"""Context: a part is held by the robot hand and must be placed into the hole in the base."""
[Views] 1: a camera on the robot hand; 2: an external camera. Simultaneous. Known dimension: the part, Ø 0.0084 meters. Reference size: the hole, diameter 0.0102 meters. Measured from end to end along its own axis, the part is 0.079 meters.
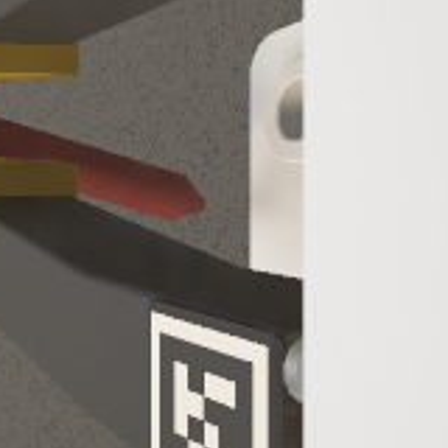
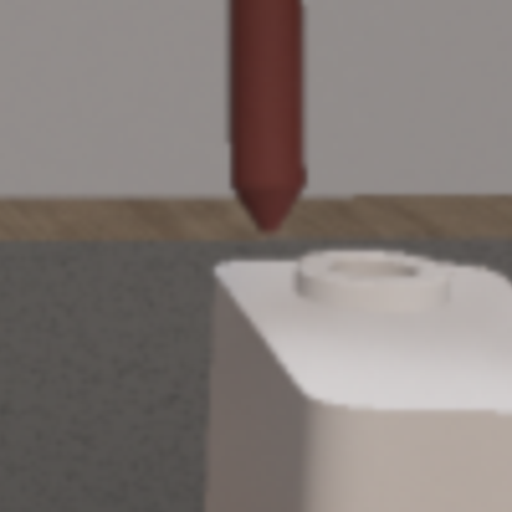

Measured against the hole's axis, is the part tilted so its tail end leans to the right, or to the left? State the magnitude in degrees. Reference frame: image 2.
Left, 3 deg

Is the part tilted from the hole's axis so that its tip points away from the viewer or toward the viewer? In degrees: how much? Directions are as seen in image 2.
Toward, 9 deg

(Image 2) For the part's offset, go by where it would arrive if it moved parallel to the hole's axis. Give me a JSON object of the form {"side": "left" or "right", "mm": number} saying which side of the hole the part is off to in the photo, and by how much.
{"side": "left", "mm": 11.8}

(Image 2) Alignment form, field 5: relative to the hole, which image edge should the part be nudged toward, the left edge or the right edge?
Right edge

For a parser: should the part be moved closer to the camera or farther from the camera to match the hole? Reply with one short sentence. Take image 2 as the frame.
It should be moved farther from the camera.

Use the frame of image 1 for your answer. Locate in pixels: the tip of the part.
(202,205)

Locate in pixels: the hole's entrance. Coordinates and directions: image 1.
(296,108)

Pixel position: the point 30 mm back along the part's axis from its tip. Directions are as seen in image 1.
(41,156)

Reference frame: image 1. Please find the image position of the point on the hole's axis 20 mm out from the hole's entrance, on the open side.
(184,92)

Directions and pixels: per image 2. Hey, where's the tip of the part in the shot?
(268,231)

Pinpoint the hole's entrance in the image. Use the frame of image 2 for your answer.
(373,266)

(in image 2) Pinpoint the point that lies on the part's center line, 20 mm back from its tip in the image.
(265,49)

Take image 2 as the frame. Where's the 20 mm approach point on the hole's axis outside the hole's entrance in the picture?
(381,93)

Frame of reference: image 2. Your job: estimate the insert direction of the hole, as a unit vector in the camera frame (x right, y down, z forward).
[-0.03, 1.00, 0.08]

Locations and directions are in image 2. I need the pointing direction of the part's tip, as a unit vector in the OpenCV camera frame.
[0.00, 1.00, -0.09]

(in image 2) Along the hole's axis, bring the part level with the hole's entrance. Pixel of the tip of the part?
(265,294)

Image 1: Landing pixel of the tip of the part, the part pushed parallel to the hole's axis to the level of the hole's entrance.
(239,210)
